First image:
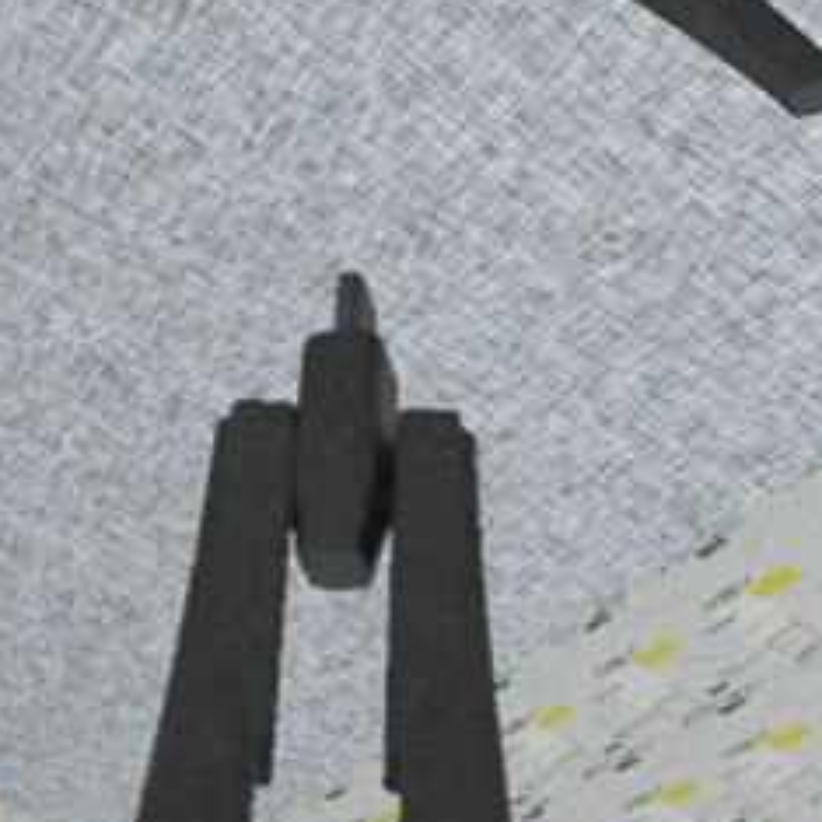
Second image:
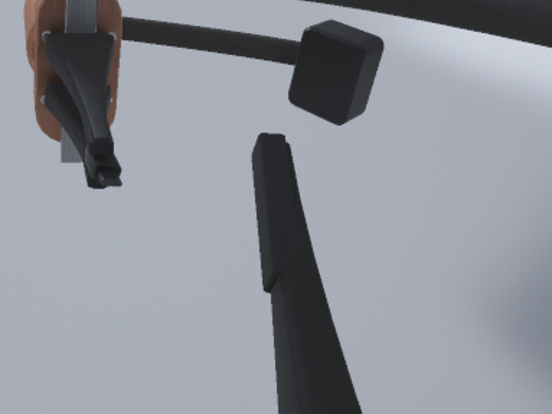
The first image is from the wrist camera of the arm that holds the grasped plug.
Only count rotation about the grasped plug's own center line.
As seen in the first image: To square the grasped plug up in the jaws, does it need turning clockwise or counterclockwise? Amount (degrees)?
13° clockwise
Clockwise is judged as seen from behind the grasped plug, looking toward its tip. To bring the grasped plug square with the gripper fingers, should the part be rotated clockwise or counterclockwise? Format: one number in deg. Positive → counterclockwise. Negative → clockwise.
-13
